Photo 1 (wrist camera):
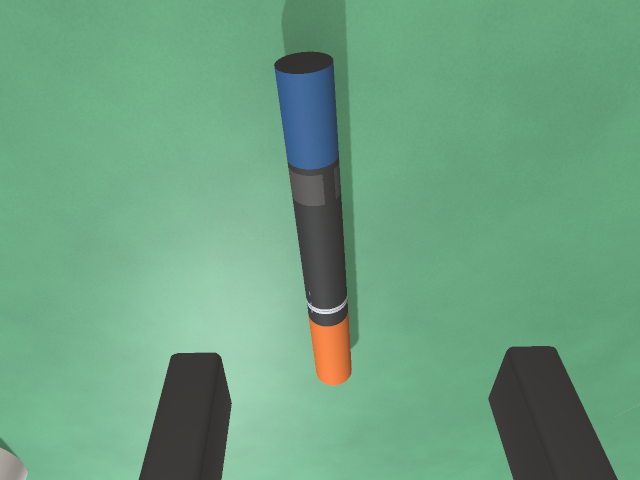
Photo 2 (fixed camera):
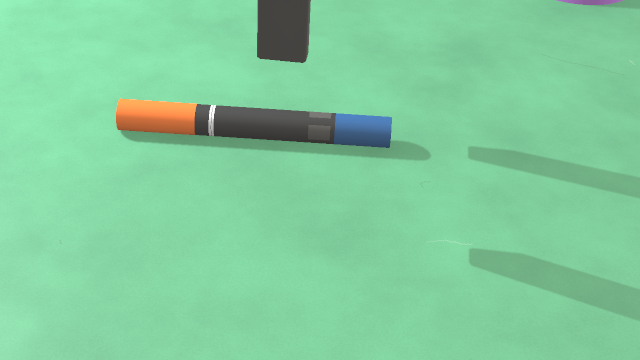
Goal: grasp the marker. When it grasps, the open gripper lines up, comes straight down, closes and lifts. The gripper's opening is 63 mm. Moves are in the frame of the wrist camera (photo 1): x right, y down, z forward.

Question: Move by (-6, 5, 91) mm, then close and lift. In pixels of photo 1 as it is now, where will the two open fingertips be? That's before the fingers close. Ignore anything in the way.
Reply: (255, 327) and (404, 325)

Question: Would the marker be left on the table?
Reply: No
